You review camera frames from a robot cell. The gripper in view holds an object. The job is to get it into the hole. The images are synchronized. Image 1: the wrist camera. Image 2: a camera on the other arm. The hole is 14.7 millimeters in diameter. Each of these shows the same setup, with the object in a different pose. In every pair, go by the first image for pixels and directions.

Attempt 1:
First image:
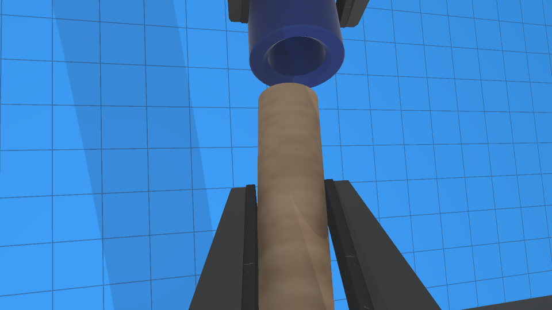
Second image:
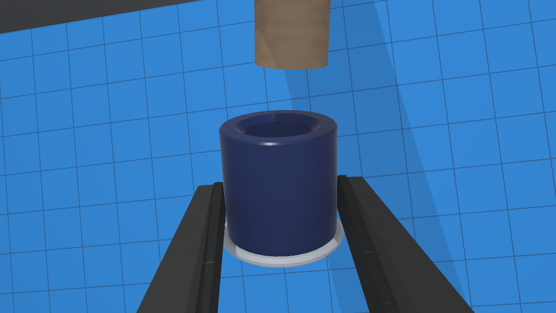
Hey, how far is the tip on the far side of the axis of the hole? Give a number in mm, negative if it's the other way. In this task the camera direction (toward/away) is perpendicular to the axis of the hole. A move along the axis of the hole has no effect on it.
0
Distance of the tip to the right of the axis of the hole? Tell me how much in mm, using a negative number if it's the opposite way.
-3

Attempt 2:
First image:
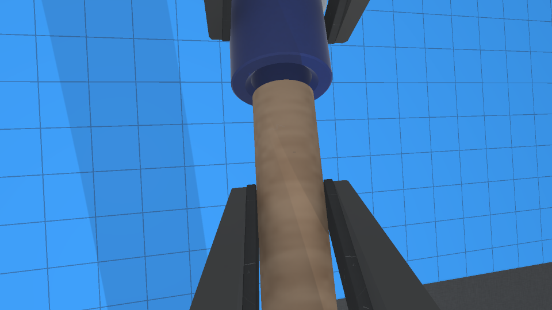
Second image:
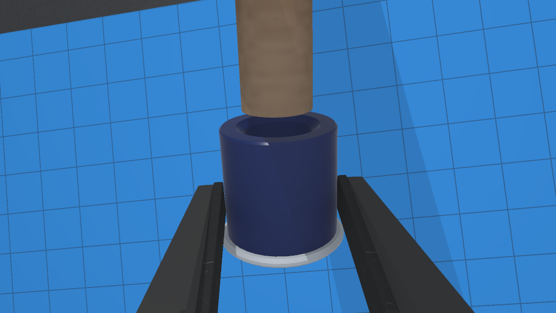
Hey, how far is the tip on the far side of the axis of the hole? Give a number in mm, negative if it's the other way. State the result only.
0
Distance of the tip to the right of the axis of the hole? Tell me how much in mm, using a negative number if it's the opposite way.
0

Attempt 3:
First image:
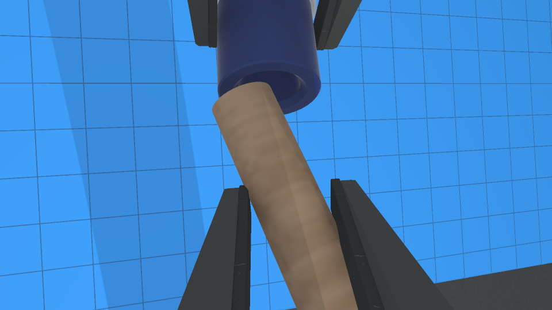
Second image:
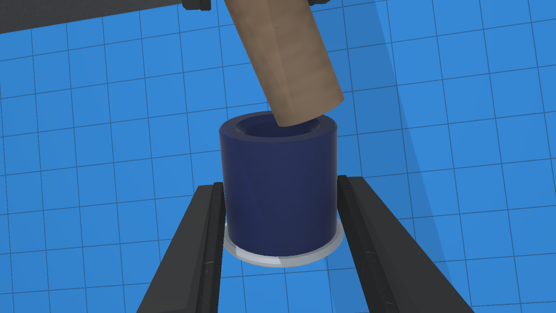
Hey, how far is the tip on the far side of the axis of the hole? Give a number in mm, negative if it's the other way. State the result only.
-2
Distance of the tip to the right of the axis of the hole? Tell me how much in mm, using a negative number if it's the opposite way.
-7

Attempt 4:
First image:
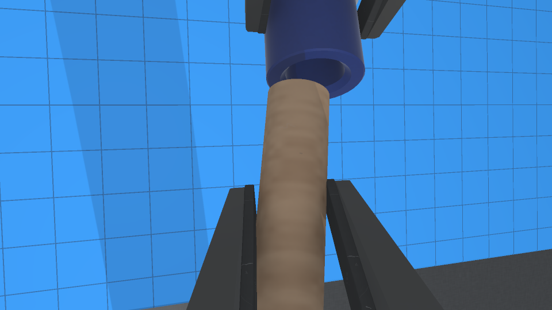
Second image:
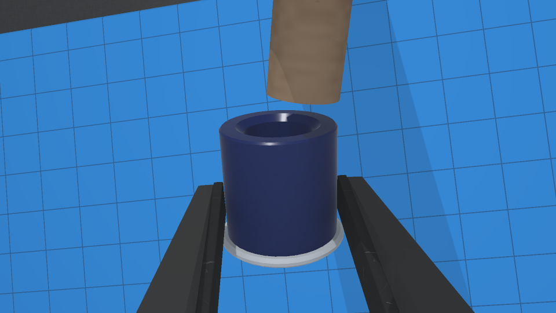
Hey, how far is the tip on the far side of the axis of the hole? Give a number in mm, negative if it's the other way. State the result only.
-3
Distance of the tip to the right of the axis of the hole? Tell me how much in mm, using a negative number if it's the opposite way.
-4
